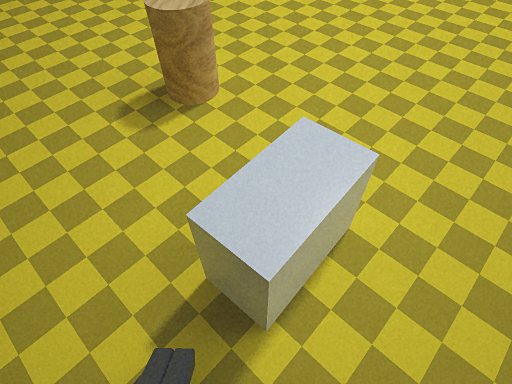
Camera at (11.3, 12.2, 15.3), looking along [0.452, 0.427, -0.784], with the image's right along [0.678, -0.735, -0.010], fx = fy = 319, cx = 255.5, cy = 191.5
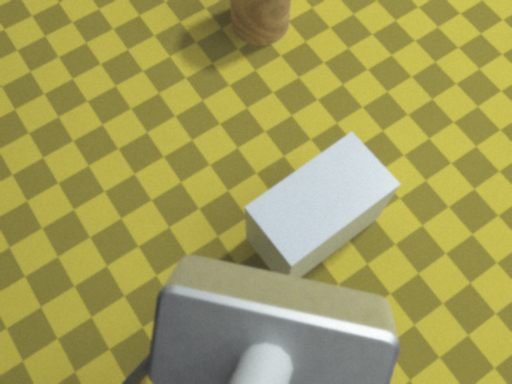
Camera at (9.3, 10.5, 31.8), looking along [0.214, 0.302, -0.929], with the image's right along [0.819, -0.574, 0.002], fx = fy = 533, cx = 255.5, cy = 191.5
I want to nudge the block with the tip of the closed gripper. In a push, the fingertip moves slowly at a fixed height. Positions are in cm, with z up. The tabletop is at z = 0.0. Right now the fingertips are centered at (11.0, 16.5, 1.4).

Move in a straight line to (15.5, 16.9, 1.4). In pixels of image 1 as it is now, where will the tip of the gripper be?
(245, 272)

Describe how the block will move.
It slides along with almost no turn.
